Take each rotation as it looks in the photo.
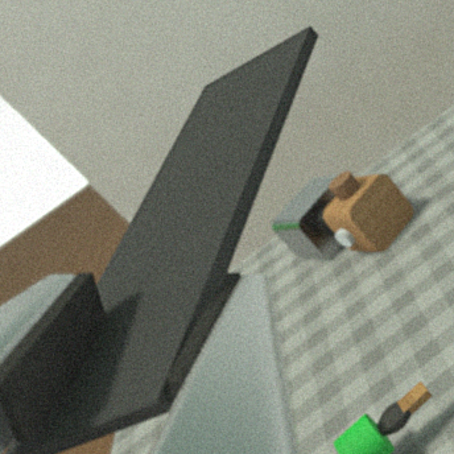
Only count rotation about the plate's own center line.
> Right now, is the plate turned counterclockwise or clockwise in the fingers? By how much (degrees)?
counterclockwise, 31°
